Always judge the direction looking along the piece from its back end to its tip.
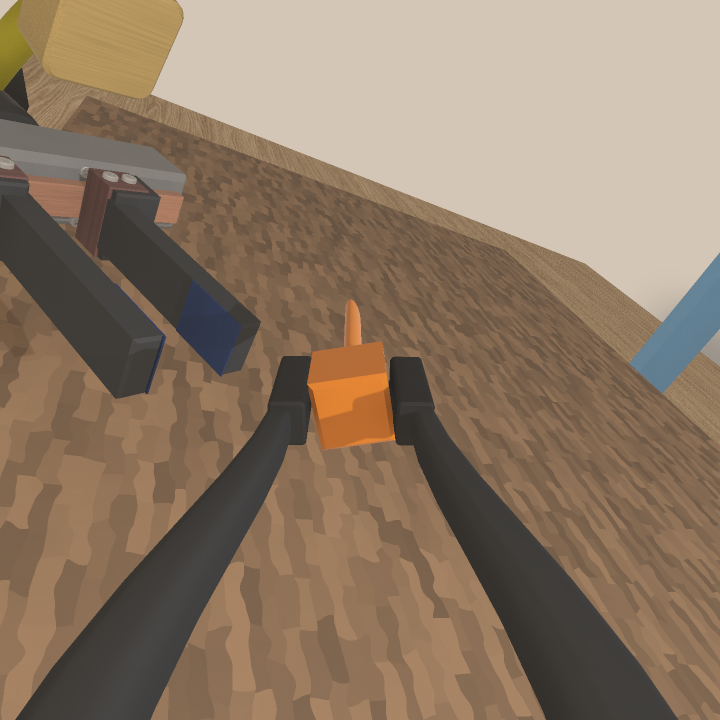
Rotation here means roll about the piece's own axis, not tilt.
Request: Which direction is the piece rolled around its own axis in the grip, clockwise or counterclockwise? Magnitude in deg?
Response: Counterclockwise, 10 deg
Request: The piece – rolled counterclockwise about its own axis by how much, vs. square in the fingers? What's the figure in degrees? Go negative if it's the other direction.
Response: 10
